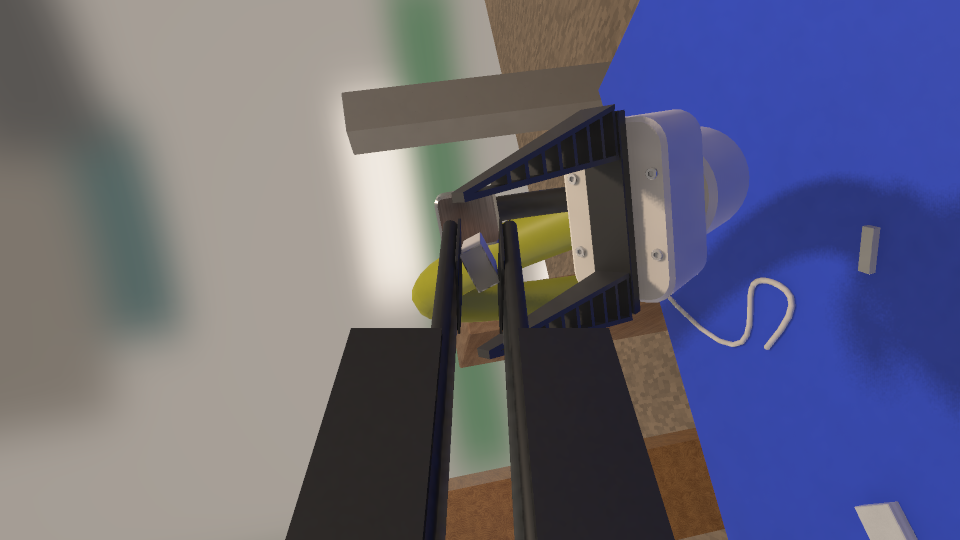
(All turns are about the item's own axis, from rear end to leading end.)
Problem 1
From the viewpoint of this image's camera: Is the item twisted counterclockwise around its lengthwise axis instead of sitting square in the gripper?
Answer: Yes
